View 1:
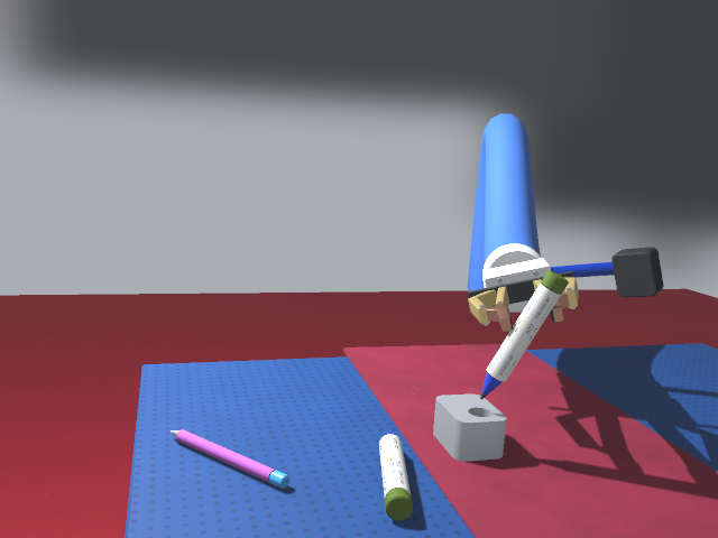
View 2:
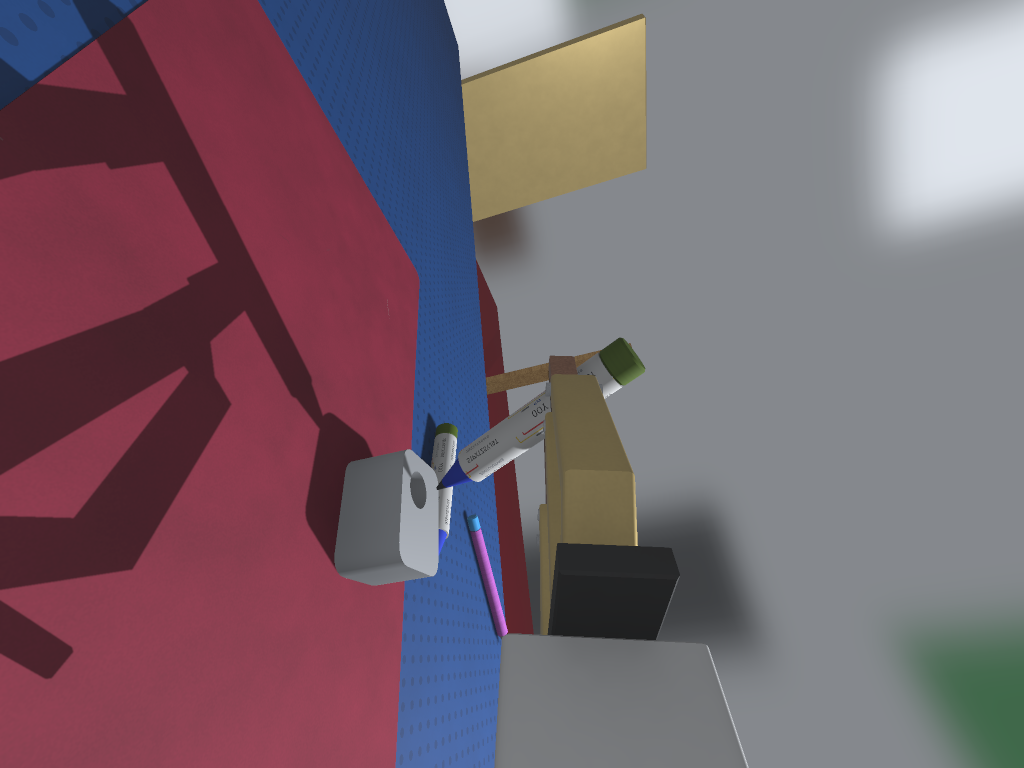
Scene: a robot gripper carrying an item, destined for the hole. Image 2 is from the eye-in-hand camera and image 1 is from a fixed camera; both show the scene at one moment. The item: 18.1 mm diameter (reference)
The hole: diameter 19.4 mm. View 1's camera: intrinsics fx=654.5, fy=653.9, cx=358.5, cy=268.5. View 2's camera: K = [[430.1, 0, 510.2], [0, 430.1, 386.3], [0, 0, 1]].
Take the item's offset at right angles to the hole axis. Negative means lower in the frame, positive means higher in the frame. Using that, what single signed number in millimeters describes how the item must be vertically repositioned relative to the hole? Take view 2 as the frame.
+1.2 mm
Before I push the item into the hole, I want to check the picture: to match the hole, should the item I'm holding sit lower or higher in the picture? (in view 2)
higher
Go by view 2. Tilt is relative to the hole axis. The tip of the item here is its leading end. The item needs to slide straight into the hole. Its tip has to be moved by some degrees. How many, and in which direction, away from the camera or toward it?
16 degrees, toward the camera.
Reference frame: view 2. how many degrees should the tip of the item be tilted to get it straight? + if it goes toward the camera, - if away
+16°
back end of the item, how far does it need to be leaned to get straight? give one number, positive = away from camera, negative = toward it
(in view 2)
+16°
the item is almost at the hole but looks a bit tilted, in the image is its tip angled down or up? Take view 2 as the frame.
its tip is angled down.
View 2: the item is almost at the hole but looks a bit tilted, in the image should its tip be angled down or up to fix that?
its tip should be angled up.
